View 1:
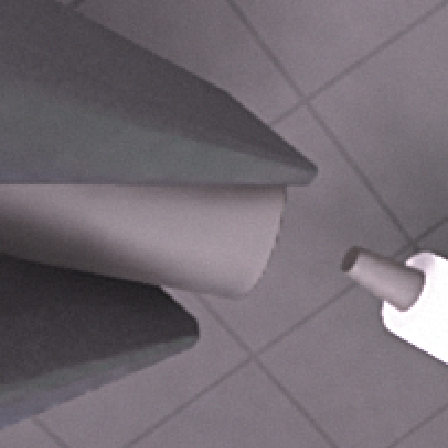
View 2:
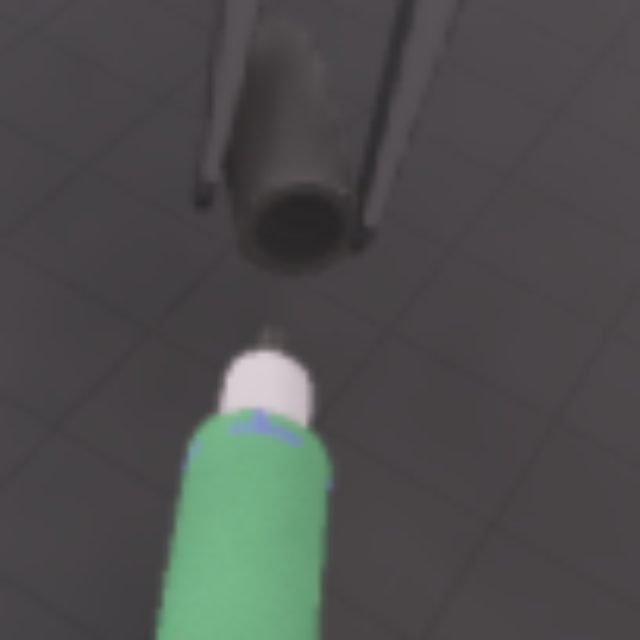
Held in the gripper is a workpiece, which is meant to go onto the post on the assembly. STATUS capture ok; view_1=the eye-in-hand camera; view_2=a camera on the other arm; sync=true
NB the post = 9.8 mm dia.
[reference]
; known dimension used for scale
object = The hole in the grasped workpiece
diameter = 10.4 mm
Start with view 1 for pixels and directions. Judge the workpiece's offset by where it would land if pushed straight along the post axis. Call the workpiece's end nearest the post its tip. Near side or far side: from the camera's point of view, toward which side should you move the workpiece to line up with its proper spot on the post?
Far side
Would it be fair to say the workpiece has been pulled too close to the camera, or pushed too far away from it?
pulled
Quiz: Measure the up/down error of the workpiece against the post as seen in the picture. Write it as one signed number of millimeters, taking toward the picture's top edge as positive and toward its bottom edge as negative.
-1.2 mm
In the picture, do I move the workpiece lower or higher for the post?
Move it higher in the picture.
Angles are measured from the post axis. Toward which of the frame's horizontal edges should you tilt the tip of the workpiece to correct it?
Toward the bottom edge
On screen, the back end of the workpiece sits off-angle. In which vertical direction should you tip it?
Up
